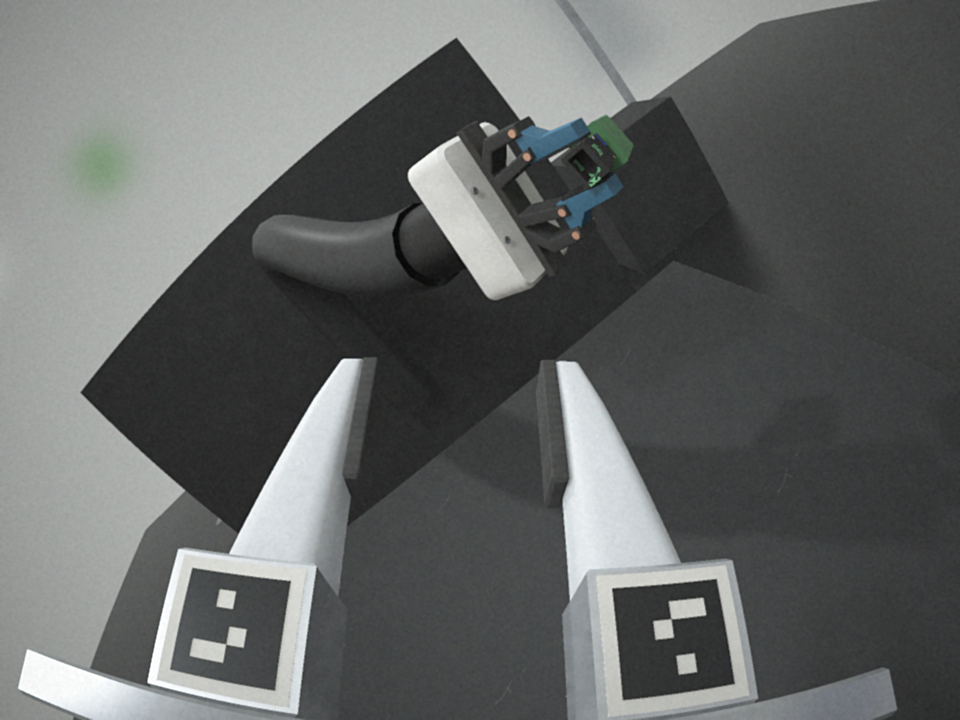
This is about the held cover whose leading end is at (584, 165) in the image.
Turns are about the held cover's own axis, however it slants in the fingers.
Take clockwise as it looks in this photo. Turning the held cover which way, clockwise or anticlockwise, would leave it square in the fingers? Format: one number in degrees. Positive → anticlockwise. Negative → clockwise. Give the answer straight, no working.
-11
